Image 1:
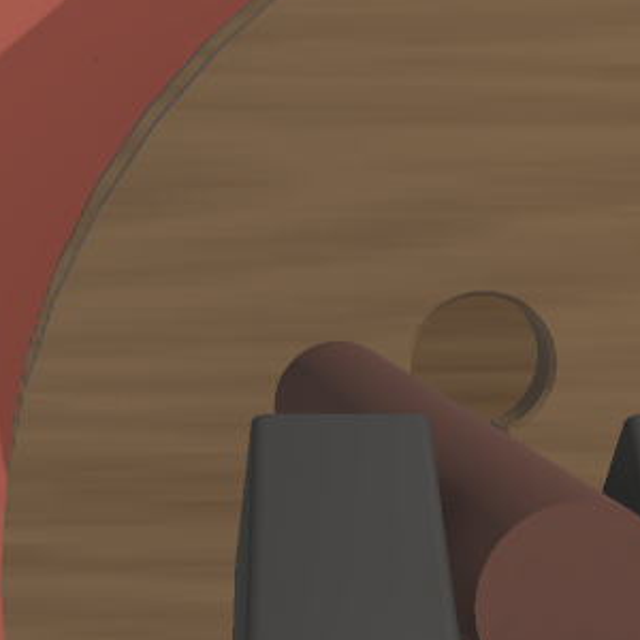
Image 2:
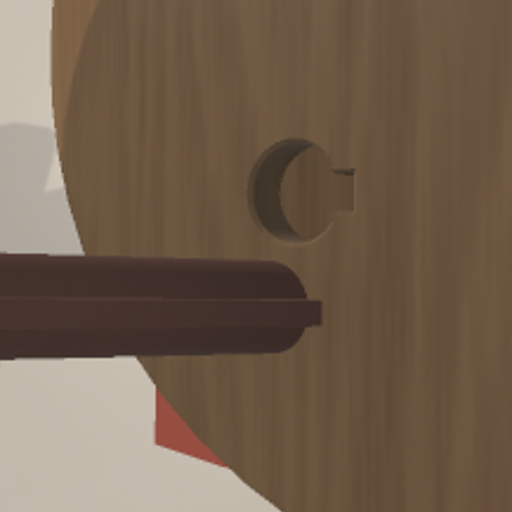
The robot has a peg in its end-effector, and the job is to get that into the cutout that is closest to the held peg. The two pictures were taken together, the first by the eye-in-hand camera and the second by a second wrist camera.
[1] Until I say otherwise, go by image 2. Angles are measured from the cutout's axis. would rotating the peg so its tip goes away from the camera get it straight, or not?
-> yes
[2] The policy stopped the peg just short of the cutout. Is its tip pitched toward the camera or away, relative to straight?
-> Its tip is pitched toward the camera.
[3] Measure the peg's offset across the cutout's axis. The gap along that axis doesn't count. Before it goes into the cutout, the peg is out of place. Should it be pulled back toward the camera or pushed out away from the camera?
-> Pushed out
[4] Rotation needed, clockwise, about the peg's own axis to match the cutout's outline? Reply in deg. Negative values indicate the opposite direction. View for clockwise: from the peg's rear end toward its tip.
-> 0
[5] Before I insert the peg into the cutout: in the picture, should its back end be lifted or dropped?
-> Dropped
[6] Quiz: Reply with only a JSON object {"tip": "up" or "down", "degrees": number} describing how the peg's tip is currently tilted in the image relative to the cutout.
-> {"tip": "down", "degrees": 2}
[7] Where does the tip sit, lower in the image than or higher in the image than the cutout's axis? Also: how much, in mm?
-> 12.1 mm lower
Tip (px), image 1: [337, 403]
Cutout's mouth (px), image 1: [481, 366]
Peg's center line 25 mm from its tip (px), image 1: [397, 453]
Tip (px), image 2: [269, 306]
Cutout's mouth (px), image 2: [291, 192]
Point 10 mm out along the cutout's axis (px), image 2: [224, 190]
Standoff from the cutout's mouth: 5.7 mm
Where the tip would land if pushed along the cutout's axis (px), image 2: [306, 305]
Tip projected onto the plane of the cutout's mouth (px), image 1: [327, 391]
